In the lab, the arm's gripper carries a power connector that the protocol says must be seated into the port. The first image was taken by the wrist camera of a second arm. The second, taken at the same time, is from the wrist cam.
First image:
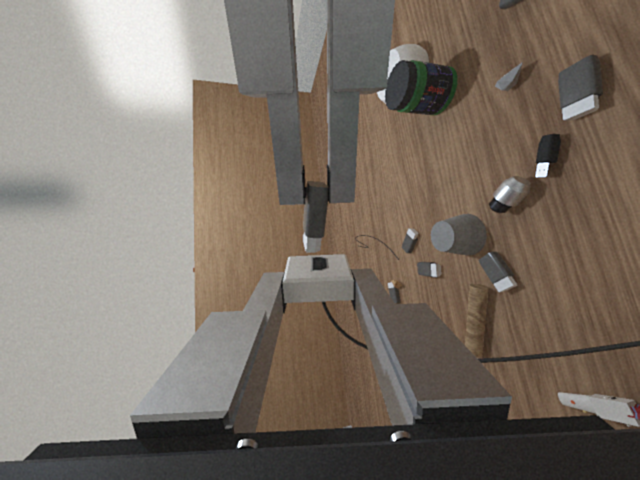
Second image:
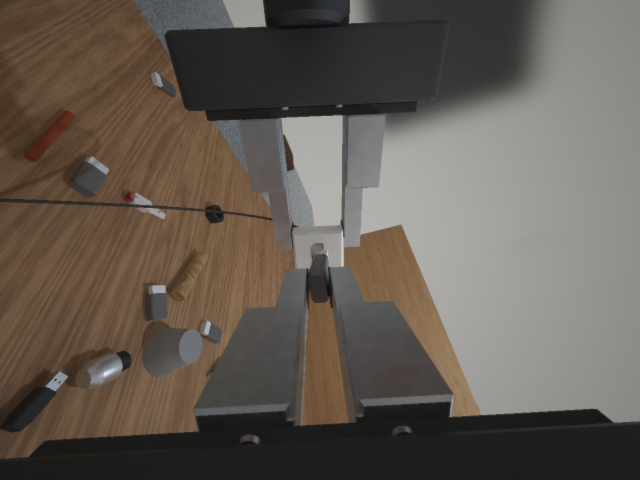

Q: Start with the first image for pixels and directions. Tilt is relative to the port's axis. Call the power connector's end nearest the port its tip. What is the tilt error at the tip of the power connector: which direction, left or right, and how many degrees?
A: Left, 7°
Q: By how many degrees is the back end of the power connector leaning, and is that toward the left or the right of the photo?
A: 7°, toward the right.
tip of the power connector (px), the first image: (311, 246)
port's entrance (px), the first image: (319, 263)
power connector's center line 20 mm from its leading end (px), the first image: (314, 216)
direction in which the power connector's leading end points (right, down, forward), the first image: [-0.10, 0.92, 0.37]
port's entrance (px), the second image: (317, 254)
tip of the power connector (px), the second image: (323, 260)
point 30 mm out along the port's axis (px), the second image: (317, 272)
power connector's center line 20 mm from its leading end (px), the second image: (321, 273)
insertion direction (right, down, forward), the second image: [-0.03, -0.37, 0.93]
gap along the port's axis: 12.3 mm
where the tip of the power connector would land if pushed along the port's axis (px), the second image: (322, 254)
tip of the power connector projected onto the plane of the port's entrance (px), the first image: (312, 263)
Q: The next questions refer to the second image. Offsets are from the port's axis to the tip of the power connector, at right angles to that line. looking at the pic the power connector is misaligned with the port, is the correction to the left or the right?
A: to the left
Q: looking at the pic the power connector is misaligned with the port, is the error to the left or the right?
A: to the right
